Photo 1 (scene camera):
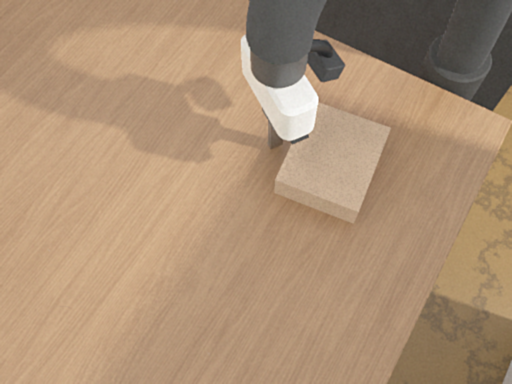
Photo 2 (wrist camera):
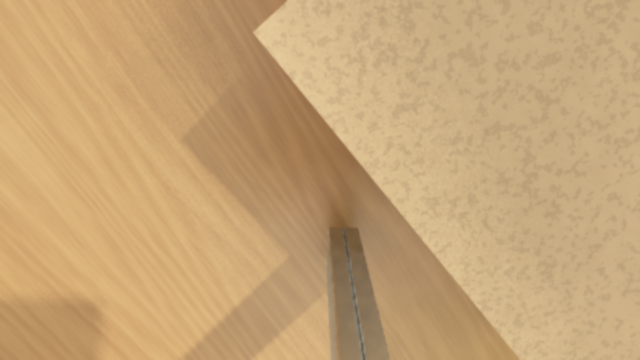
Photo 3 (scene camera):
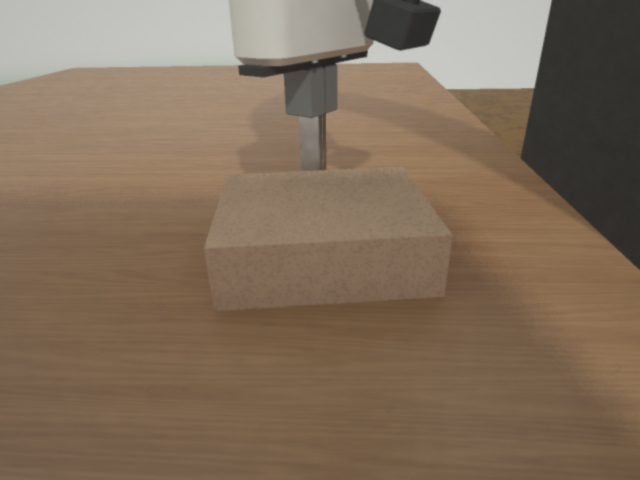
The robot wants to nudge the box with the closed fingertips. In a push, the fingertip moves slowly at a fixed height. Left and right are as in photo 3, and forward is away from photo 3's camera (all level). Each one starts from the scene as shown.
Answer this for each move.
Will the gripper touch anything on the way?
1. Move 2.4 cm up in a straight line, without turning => No.
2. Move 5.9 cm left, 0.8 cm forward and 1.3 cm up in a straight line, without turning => No.
